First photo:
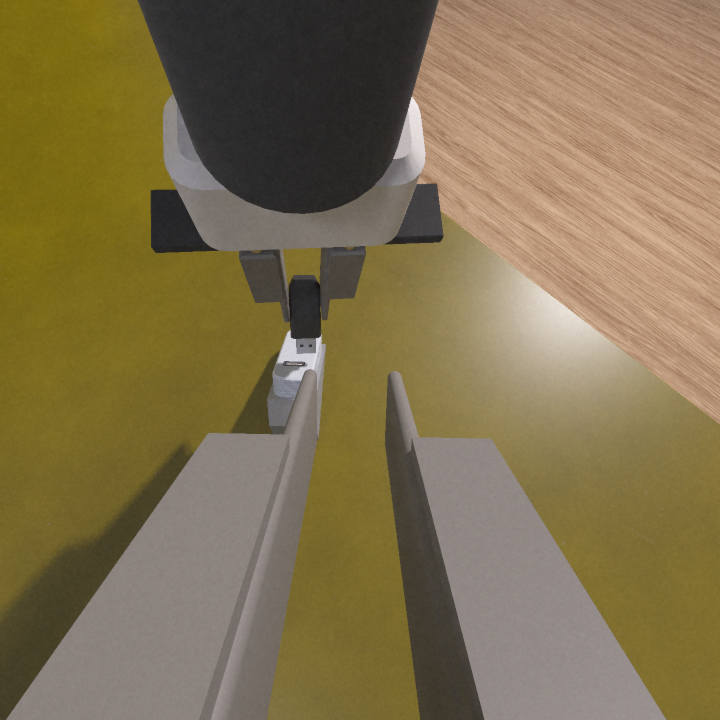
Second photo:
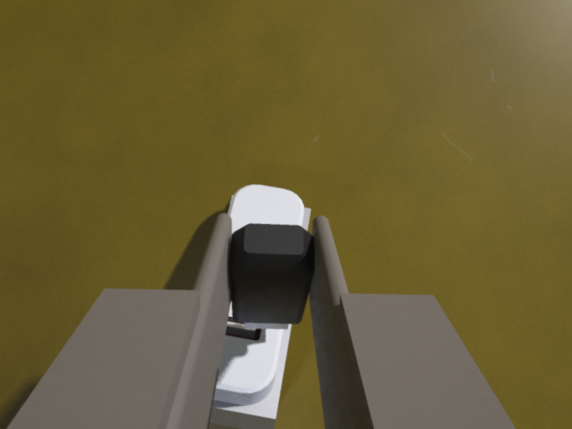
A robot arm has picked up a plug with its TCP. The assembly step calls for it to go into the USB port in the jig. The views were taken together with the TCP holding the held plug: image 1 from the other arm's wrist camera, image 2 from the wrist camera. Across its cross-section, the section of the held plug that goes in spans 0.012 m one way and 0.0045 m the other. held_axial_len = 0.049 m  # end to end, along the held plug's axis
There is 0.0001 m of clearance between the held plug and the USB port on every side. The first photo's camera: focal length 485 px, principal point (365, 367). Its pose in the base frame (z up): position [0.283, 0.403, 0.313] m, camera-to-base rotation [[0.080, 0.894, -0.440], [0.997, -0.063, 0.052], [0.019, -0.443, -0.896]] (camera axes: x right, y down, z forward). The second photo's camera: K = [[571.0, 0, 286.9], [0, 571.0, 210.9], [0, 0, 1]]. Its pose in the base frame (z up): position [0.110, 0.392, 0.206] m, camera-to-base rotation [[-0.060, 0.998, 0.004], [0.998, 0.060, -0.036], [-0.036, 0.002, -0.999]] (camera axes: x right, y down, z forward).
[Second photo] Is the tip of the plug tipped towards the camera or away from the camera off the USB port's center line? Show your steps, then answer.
If it were straight, the plug would be seen about 22° from end-on
It's seen about 20° from end-on
Its rear end leans 22 - 20 = 2° towards the camera, so its tip points away from the camera
=> away
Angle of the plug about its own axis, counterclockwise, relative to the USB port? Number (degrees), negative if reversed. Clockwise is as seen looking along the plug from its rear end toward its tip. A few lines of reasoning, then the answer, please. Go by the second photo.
Across its tip, its midline runs from (244, 320) to (287, 321)
Matched to the USB port, that would run from (244, 317) to (287, 325)
So it's rolled about 9° counterclockwise
=> 9
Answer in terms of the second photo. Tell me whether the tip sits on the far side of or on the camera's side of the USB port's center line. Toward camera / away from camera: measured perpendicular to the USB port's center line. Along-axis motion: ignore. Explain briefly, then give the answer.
The second photo: tip at (266, 321), USB port at (238, 327)
The first photo: tip at (306, 351), USB port at (294, 363)
Let g be the gap along the axis, d the offset away from the second photo's camera, and s the offset to the right in the second photo
s ≈ 7.8 mm
In the second photo it looks 1.5 mm out along the axis: 0.37 g + 0.93 d - 0.06 s = 1.5
In the first photo it looks 6.9 mm out along the axis: 0.87 g + 0.49 d = 6.9
Solving: g = 8.7 mm, d = -1.3 mm
=> camera's side
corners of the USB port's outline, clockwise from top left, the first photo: (284, 361), (304, 362), (303, 366), (283, 365)
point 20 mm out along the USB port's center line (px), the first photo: (292, 334)
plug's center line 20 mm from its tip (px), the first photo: (305, 322)
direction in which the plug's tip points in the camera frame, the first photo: [-0.04, 0.84, 0.54]
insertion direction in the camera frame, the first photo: [-0.03, 0.87, 0.50]
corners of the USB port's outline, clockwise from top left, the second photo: (219, 316), (260, 323), (257, 339), (215, 331)
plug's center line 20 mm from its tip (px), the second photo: (268, 293)
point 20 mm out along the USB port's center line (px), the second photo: (237, 298)
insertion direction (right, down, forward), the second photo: [-0.06, 0.55, 0.83]
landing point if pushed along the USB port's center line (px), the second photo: (265, 333)
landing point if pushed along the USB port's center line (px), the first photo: (306, 364)
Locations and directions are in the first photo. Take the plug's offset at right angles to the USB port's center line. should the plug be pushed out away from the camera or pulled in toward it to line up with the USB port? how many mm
pushed out away from the camera, 1.3 mm
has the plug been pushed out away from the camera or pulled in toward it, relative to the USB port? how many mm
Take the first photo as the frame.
pulled in toward the camera, 1.3 mm
